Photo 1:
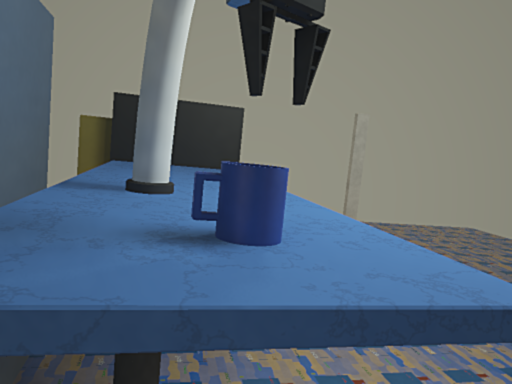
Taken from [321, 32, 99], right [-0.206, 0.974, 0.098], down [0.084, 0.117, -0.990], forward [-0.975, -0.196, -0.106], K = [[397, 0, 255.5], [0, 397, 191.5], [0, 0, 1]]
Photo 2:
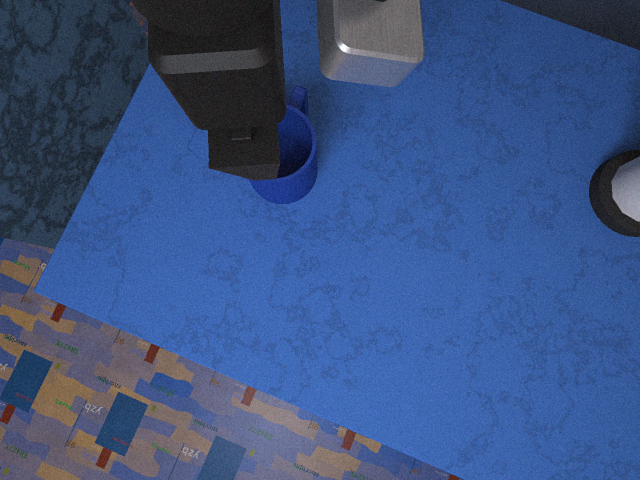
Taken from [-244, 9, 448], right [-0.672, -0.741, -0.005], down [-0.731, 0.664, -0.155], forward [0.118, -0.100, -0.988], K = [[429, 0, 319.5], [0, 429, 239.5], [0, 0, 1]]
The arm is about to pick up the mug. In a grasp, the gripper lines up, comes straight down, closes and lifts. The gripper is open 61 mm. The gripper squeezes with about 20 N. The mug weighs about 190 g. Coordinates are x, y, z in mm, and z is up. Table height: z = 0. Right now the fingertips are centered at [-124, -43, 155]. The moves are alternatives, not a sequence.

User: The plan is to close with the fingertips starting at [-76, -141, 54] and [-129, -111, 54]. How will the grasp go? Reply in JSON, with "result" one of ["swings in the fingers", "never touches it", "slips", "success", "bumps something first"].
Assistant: {"result": "never touches it"}

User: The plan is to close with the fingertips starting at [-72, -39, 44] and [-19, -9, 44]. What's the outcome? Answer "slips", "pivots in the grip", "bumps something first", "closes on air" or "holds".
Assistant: bumps something first

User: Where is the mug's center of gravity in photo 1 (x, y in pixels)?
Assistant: [245, 206]

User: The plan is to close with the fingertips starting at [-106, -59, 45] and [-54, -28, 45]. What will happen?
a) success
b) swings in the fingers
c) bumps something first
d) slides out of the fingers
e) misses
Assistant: a

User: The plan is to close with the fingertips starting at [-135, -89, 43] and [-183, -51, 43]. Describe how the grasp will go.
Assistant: A finger hits the mug on the way in.

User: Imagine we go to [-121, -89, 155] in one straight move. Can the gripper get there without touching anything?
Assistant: Yes.

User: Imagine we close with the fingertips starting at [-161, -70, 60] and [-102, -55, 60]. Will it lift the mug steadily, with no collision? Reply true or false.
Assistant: true

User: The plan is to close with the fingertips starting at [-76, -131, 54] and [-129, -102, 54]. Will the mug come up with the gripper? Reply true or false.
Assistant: false
